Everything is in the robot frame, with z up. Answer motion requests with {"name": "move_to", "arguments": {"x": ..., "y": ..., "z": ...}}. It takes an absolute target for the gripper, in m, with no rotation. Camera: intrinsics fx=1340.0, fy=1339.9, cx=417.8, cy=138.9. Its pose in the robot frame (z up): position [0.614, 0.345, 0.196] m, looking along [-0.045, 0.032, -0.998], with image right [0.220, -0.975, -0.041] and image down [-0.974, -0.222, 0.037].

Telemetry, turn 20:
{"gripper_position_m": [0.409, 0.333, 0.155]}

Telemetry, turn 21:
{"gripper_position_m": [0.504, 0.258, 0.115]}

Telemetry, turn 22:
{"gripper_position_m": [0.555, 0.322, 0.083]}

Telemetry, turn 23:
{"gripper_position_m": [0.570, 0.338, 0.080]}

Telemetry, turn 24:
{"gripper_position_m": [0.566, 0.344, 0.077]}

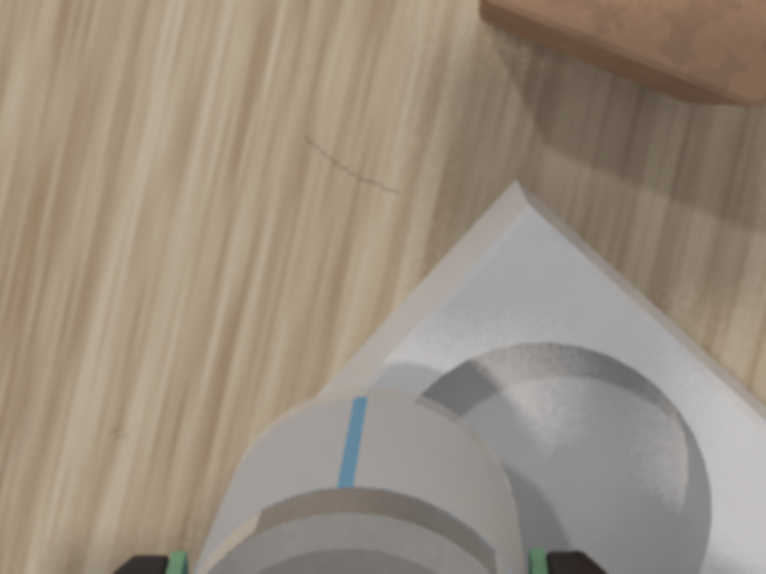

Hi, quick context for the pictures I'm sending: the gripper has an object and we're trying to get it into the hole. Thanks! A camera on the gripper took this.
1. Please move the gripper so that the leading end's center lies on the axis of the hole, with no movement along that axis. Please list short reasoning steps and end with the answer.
Now at [0.566, 0.344, 0.077]
Move by [0.001, -0.019, 0.000]
x: 0.566 + 0.001 = 0.567
y: 0.344 - 0.019 = 0.325
z: 0.077 + 0.000 = 0.077
=> {"name": "move_to", "arguments": {"x": 0.567, "y": 0.325, "z": 0.077}}
